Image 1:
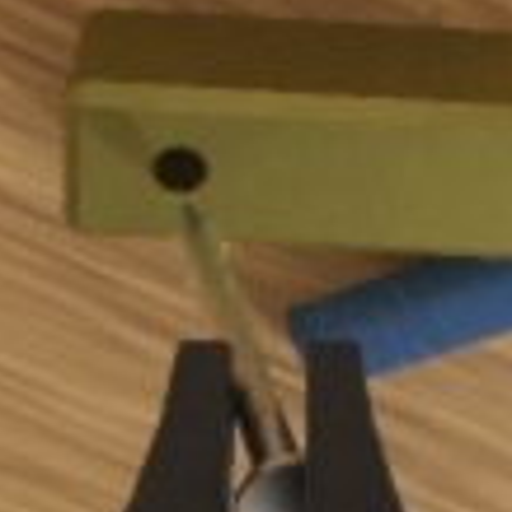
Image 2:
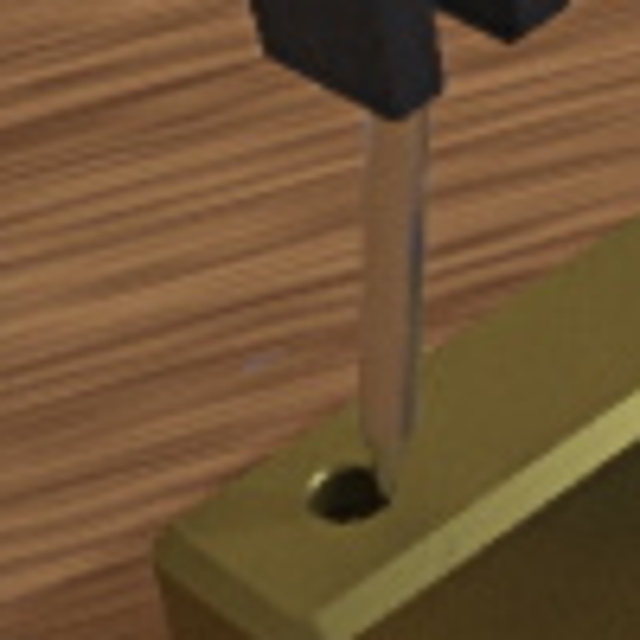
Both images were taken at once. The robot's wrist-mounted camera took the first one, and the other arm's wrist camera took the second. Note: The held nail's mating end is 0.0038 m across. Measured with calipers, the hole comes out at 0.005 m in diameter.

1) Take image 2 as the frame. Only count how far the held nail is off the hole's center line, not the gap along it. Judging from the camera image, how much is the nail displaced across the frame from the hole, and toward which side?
2 mm toward the right
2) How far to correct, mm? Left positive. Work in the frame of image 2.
2 mm
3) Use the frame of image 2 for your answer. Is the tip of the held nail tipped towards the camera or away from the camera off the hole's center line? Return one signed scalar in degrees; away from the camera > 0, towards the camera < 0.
-7
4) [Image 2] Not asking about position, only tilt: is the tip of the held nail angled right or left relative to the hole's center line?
Left
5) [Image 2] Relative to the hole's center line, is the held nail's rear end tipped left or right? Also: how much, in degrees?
10° right
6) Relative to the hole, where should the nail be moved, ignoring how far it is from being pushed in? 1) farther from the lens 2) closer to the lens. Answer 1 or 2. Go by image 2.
1
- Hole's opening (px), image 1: (179, 172)
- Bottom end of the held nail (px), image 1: (184, 203)
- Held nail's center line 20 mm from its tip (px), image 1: (225, 318)
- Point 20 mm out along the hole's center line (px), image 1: (166, 285)
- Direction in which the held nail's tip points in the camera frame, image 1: [-0.22, -0.50, 0.84]
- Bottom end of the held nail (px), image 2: (385, 493)
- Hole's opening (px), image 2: (350, 491)
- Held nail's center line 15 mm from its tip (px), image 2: (391, 285)
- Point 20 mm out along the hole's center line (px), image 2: (301, 244)
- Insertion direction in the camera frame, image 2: [0.03, 0.80, 0.60]
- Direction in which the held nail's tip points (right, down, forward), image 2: [-0.11, 0.88, 0.45]
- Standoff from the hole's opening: 1 mm
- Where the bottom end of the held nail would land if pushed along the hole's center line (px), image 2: (387, 506)
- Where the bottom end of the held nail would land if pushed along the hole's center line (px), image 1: (185, 198)
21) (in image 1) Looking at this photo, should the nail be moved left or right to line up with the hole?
It should be moved left.
